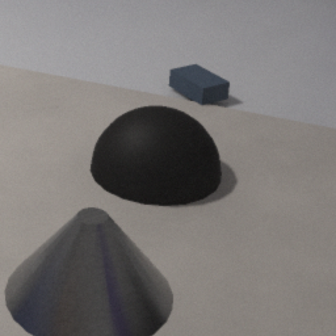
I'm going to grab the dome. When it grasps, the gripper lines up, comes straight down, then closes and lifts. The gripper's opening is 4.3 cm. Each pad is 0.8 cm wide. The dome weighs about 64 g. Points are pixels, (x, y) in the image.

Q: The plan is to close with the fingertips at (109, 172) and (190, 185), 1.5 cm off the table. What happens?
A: A finger catches its edge, and pushes it aside.
